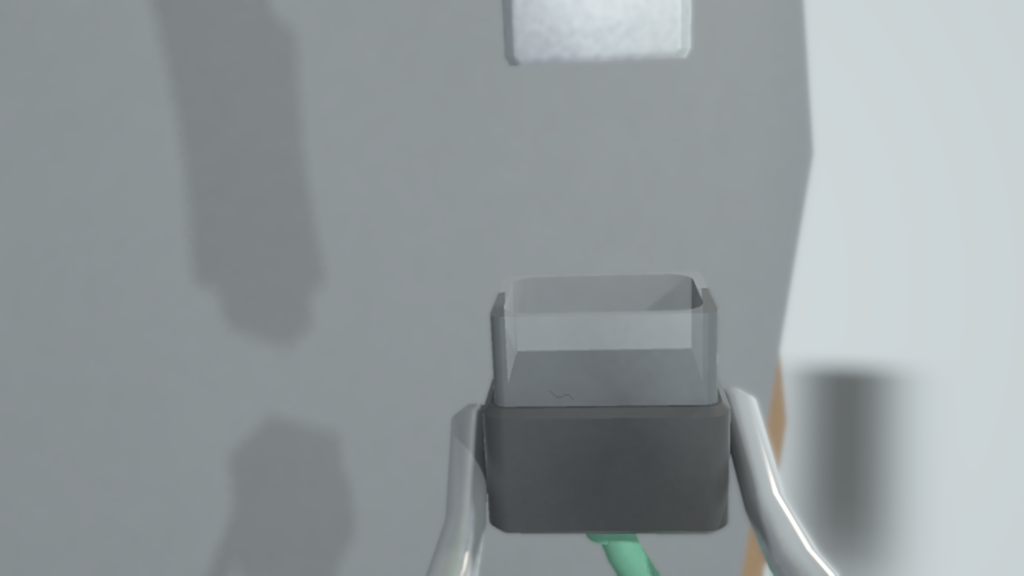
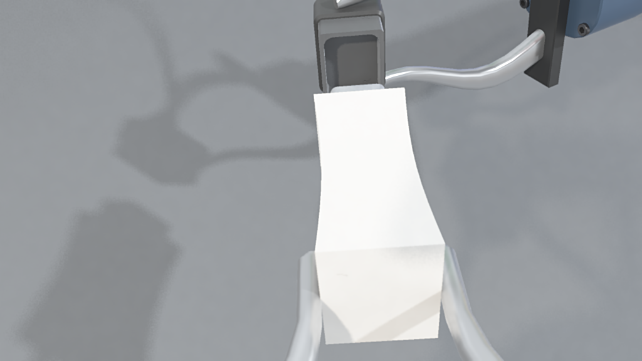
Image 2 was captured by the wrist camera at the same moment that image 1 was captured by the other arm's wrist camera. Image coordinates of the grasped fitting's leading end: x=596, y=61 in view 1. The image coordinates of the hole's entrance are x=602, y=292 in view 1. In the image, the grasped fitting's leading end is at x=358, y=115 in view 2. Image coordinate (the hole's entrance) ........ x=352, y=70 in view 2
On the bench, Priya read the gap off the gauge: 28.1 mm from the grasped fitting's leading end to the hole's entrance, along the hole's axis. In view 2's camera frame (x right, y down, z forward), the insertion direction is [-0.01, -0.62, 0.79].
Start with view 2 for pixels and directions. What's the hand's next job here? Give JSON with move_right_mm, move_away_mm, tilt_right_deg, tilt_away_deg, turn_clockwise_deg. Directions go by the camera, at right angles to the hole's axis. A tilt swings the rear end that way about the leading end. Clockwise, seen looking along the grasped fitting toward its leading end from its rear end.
{"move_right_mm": 0.0, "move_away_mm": 0.0, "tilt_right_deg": 0, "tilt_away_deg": 0, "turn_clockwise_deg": 0}
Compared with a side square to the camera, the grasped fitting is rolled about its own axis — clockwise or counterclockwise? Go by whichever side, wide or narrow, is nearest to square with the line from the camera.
clockwise
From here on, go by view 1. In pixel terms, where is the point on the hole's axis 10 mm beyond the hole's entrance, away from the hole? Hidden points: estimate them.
x=600, y=213
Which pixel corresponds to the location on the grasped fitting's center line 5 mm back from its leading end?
x=595, y=17
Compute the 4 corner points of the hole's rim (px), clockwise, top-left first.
x=514, y=277, x=690, y=273, x=706, y=309, x=501, y=313
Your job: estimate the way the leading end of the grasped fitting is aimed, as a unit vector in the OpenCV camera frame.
[0.05, 0.97, 0.25]
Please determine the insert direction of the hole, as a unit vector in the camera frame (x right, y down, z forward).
[0.05, 0.97, 0.25]
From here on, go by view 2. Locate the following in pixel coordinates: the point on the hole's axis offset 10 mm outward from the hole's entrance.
x=354, y=85
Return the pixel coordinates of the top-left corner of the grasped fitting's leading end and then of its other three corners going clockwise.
x=331, y=87, x=382, y=83, x=383, y=142, x=335, y=145
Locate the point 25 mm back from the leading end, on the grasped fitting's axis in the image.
x=364, y=168
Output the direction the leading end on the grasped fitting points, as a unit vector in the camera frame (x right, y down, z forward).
[-0.01, -0.62, 0.79]
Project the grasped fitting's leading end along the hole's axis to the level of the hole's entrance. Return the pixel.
x=352, y=70
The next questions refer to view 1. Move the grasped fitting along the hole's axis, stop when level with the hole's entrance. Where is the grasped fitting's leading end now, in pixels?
x=602, y=292
